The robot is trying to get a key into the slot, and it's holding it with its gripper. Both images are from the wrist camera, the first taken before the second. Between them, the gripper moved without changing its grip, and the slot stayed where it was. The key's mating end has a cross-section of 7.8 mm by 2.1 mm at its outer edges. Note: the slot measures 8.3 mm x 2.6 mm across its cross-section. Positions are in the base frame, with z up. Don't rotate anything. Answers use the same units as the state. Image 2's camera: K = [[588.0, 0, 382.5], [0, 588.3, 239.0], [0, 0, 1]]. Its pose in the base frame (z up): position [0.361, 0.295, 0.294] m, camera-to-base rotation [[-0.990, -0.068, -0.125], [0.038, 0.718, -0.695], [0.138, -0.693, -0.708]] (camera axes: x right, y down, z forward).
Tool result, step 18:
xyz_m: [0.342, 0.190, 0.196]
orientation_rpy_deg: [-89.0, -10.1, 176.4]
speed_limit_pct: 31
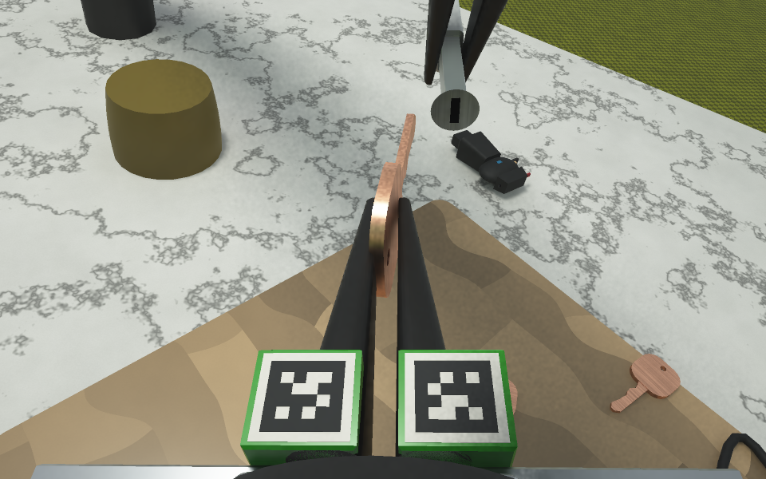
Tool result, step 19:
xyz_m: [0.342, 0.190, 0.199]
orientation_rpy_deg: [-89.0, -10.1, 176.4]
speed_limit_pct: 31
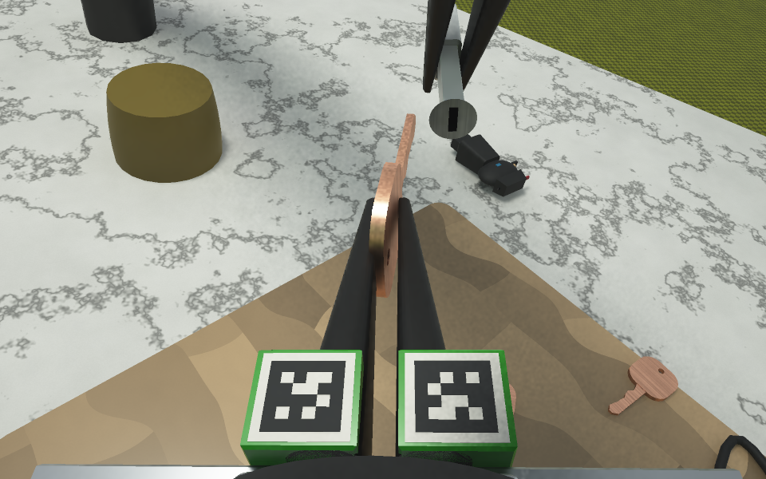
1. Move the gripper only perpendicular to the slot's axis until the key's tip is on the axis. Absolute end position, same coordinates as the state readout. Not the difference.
[0.330, 0.191, 0.200]
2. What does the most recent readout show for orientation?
[-89.0, -10.1, 176.4]
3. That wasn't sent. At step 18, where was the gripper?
[0.342, 0.190, 0.196]
